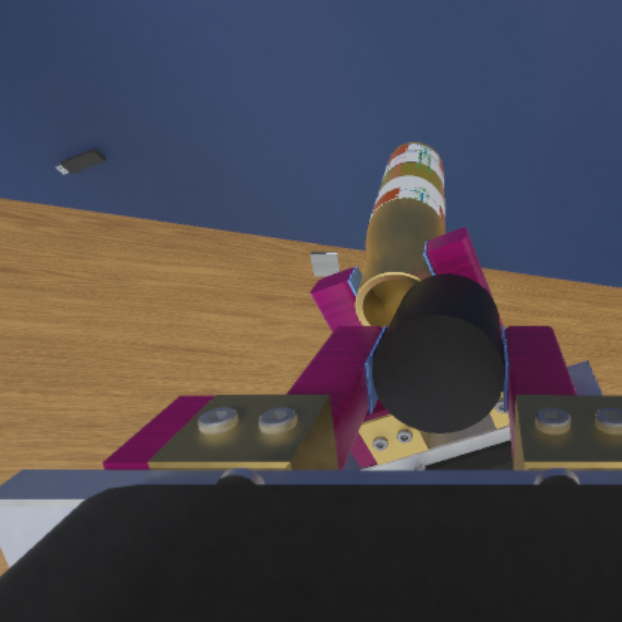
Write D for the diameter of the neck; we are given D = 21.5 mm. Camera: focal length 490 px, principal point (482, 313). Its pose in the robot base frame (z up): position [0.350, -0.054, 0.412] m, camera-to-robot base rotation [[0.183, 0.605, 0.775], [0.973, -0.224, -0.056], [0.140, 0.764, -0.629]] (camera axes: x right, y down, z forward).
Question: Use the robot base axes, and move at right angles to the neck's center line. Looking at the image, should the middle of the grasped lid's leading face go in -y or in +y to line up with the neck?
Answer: -y

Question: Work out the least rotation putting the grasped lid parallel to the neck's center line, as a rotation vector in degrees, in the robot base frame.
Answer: [-1, 13, 0]

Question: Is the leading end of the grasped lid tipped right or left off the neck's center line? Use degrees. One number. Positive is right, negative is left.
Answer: 6

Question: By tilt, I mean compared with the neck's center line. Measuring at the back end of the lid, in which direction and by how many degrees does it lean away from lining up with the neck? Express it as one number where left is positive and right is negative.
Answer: +6°

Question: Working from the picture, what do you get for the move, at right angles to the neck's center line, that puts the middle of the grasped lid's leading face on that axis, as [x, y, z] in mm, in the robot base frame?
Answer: [-5.5, -12.3, -1.8]

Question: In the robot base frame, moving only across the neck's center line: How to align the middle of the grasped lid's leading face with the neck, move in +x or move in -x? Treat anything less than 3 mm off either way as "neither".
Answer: -x

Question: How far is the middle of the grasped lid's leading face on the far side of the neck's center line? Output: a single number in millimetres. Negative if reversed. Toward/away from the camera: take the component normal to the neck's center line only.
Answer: 1.5

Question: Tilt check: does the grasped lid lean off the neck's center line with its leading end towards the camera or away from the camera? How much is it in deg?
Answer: away, 12°

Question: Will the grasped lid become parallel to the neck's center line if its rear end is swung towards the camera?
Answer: no
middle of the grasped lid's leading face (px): (448, 322)
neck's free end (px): (396, 309)
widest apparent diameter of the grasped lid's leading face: 103 px
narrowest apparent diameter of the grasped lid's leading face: 95 px
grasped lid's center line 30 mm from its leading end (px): (438, 375)
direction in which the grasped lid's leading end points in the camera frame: [0.00, -0.34, 0.94]
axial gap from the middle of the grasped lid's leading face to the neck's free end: 3.2 mm
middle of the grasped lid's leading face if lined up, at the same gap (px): (396, 315)
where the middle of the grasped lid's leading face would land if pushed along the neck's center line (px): (448, 316)
